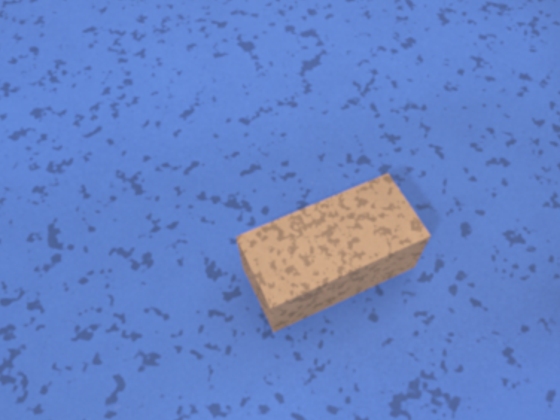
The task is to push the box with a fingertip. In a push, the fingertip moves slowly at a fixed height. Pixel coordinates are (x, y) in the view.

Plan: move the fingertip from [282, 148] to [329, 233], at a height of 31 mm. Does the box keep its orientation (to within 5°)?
Yes
